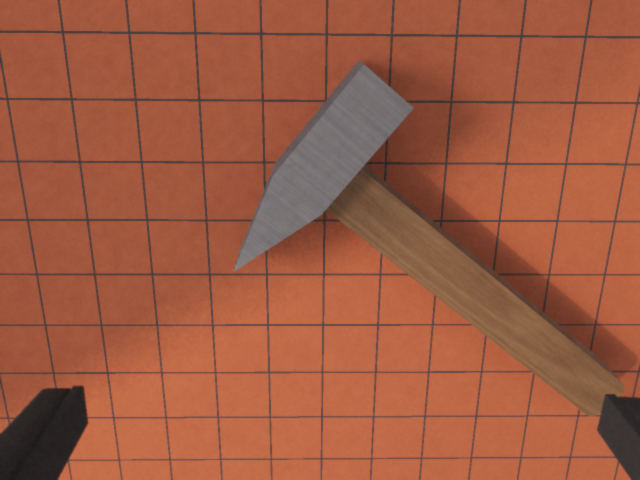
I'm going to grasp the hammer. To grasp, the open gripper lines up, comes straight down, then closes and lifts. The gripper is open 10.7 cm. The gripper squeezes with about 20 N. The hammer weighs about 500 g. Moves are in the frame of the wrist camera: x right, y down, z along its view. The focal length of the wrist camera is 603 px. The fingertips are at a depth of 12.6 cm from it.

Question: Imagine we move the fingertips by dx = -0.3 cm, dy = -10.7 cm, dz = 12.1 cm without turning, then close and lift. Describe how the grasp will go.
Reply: It slips out as the fingers close.
